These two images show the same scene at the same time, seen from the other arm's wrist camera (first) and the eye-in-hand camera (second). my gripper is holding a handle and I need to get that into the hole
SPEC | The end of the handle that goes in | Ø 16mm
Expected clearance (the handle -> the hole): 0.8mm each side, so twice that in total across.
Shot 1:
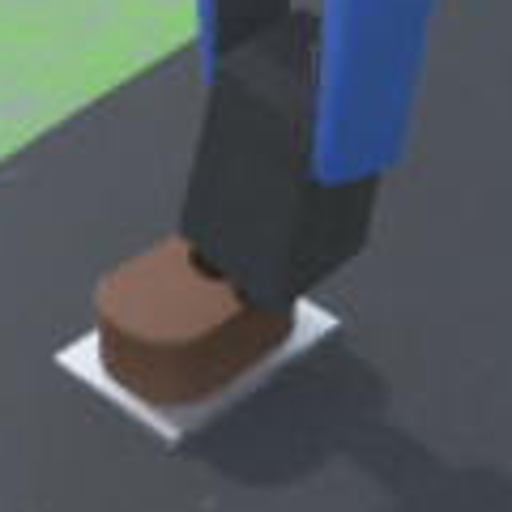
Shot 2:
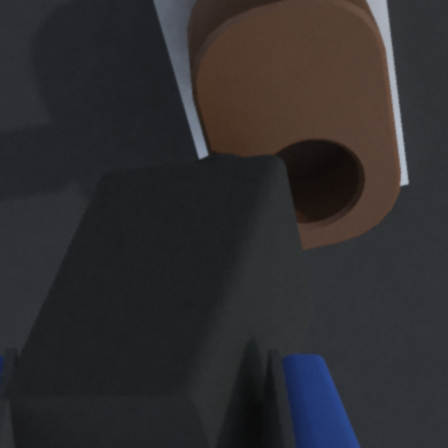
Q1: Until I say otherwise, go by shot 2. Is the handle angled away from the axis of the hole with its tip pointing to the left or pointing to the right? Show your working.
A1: Tip at x=228, y=191
50 mm back along its center line: x=153, y=384
If it were straight, that would be at x=254, y=406
The difference has a component of 93.8 px to the left
At about 7.56 px/mm, that's 93.8 / 7.56 = 12.4 mm
Its tail end leans asin(12.4 / 50) = 14° that way, so its tip points to the right
Answer: right
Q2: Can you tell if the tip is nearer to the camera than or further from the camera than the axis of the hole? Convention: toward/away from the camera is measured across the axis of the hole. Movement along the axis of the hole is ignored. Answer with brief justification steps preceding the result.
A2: Shot 2: tip at x=228, y=191, hole at x=309, y=185
Shot 1: tip at x=261, y=284, hole at x=229, y=257
Let g be the gap along the axis, d the offset away from shot 2's camera, and s the offset to the right in shot 2
s ≈ -13.9 mm
In shot 2 it looks -2.6 mm out along the axis: 0.58 g + 0.81 d + 0.06 s = -2.6
In shot 1 it looks 7.2 mm across the axis (right is positive): 0.71 d - 0.7 s = 7.2
Solving: g = 1.9 mm, d = -3.6 mm
Answer: nearer
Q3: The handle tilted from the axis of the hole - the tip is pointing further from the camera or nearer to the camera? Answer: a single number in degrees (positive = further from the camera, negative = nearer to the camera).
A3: 6
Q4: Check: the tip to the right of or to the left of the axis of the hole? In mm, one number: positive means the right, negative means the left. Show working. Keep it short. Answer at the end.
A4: Tip at x=228, y=191, hole at x=309, y=185
Gap along the axis ≈ 2.1 mm
Pushed straight in, it lands at x=227, y=184
Its miss has a component of 80.5 px to the left
Scale that way ≈ 5.8 px/mm
Offset = 80.5 / 5.8 = 13.9 mm
Answer: -13.9
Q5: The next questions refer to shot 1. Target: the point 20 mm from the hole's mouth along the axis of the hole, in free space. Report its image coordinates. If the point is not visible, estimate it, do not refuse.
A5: x=230, y=184
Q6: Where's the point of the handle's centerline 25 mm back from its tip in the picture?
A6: x=277, y=211
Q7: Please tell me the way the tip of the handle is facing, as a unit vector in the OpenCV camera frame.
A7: [-0.06, 0.48, 0.87]
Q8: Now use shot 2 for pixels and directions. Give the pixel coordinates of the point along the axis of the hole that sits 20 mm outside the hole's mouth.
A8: x=326, y=256
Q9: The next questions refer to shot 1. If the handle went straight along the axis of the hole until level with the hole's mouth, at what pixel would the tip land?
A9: x=261, y=291
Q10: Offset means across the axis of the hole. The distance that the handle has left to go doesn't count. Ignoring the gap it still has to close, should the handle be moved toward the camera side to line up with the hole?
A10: No
